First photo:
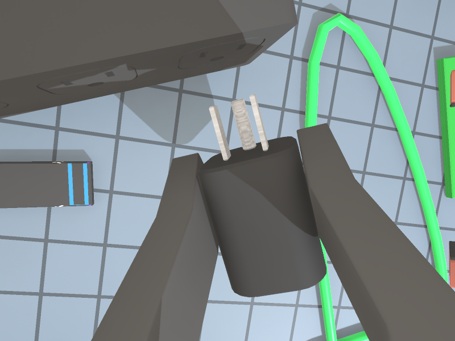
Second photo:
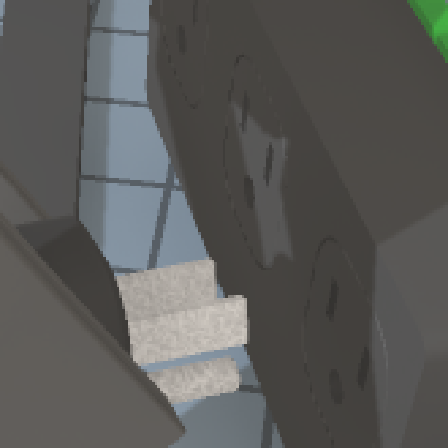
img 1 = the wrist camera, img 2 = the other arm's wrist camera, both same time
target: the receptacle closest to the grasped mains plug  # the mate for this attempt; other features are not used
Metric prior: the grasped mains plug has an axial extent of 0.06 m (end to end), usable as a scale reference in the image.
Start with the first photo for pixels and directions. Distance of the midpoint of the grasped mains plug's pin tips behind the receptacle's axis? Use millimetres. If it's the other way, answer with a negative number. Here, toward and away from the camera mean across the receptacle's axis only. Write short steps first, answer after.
The first photo: tip at [234, 100], receptacle at [219, 54]
The second photo: tip at [233, 333], receptacle at [342, 359]
Let g be the gap along the axis, d the offset away from the first photo's camera, and s the offset to the right in the first photo
s ≈ 1.4 mm
In the first photo it looks 14.4 mm out along the axis: 0.98 g + 0.18 d = 14.4
In the second photo it looks -5.6 mm across the axis (down is positive): 0.79 d + 0.61 s = -5.6
Solving: g = 16.2 mm, d = -8.2 mm
Answer: -8.2

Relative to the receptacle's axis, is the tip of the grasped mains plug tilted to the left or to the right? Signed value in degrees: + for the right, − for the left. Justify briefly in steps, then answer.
Tip at [234, 100]
50 mm back along its center line: [272, 240]
If it were straight, that would be at [268, 243]
The difference has a component of 4.6 px to the right
At about 2.87 px/mm, that's 4.6 / 2.87 = 1.6 mm
Its rear end leans asin(1.6 / 50) = 2° that way, so its tip points to the left
Answer: -2

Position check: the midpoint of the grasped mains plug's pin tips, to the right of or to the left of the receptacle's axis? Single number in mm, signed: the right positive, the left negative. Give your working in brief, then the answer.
Tip at [234, 100], receptacle at [219, 54]
Gap along the axis ≈ 16.2 mm
Pushed straight in, it lands at [222, 48]
Its miss has a component of 4.5 px to the right
Scale that way ≈ 3.08 px/mm
Offset = 4.5 / 3.08 = 1.5 mm
Answer: 1.5

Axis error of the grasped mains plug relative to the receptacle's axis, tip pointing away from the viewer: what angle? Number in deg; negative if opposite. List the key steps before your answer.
If it were straight, the grasped mains plug would be seen about 87° from end-on
It's seen about 89° from end-on
Its rear end leans 89 - 87 = 2° away from the viewer, so its tip points toward the viewer
Answer: -2

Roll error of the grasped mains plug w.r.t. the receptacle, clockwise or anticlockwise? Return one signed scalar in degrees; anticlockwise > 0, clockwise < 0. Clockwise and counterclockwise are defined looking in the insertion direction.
21
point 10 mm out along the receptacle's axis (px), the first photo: [226, 84]
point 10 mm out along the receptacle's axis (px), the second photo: [272, 370]
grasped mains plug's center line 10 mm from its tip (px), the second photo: [160, 348]
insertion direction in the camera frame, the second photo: [0.99, -0.15, 0.07]
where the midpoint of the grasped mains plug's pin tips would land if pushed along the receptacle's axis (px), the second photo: [350, 315]
